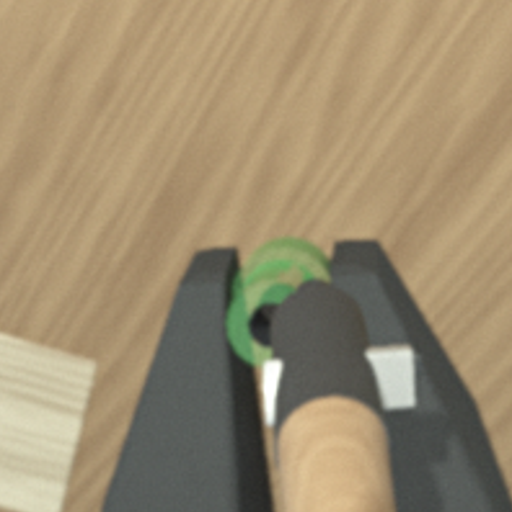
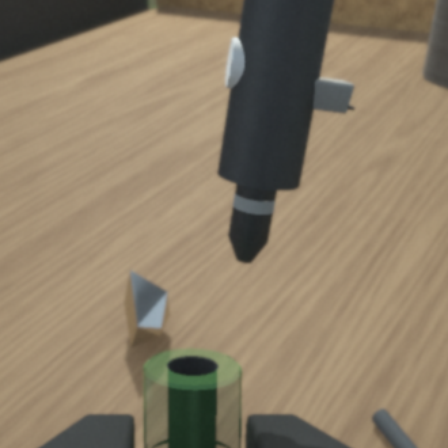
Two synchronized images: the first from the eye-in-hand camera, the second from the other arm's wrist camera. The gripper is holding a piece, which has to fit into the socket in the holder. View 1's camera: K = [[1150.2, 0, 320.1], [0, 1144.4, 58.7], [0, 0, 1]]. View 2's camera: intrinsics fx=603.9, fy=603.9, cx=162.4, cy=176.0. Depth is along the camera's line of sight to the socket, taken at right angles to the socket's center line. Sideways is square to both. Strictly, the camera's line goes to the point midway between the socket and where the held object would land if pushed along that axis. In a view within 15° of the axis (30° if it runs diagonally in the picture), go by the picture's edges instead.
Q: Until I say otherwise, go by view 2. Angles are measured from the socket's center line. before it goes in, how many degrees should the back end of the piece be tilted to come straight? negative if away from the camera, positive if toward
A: -8°
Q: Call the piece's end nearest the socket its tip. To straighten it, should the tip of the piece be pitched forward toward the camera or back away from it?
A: The tip should be pitched forward toward the camera.
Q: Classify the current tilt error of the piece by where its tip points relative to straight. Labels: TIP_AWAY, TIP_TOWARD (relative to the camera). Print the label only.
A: TIP_AWAY
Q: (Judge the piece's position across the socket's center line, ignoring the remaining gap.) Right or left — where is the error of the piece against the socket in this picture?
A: Right
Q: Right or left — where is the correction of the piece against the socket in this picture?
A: Left
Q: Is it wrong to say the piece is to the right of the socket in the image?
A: No
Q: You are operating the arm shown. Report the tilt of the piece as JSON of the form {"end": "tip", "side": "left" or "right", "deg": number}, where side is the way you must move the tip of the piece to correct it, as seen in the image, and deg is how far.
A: {"end": "tip", "side": "right", "deg": 8}
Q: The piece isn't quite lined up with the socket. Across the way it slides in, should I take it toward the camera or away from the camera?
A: toward
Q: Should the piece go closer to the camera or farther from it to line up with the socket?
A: Closer
